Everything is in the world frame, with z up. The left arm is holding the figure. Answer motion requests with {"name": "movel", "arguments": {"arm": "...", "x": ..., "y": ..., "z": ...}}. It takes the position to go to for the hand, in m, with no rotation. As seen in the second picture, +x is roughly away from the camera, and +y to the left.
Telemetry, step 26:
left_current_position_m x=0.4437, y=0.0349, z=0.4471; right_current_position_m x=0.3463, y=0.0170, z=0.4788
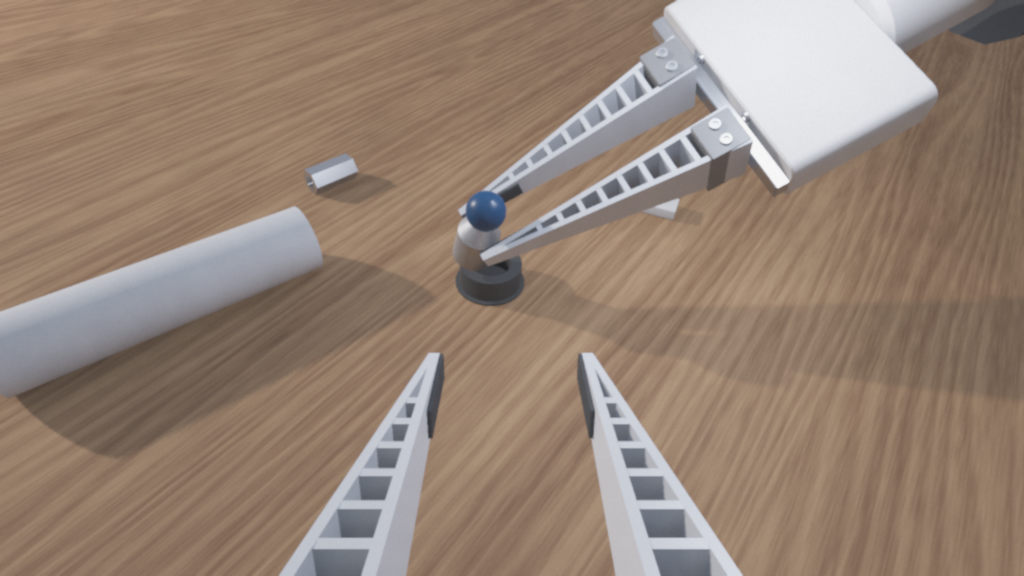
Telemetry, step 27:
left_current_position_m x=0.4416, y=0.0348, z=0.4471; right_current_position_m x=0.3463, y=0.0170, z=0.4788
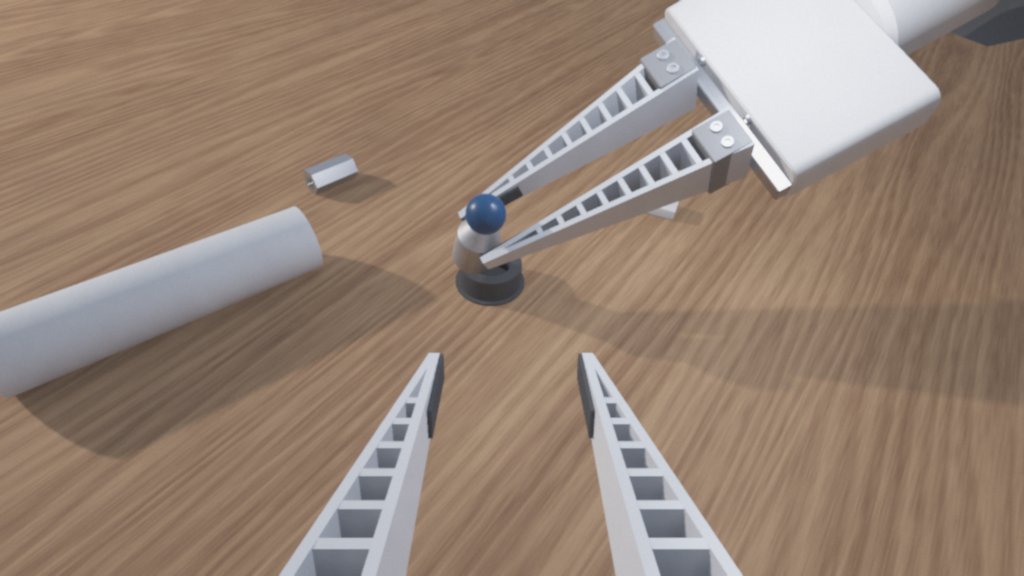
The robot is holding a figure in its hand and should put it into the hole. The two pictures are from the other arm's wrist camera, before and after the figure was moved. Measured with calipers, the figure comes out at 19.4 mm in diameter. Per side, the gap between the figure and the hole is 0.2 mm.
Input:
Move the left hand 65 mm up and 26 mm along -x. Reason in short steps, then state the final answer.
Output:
Now at x=0.4416, y=0.0348, z=0.4471
Move by x=-0.0260, y=0.0000, z=0.0650
x: 0.4416 - 0.0260 = 0.4156
y: 0.0348 + 0.0000 = 0.0348
z: 0.4471 + 0.0650 = 0.5121
Final answer: {"name": "movel", "arguments": {"arm": "left", "x": 0.4156, "y": 0.0348, "z": 0.5121}}
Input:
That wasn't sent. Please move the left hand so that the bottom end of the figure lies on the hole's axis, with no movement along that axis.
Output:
{"name": "movel", "arguments": {"arm": "left", "x": 0.4455, "y": 0.0262, "z": 0.4471}}
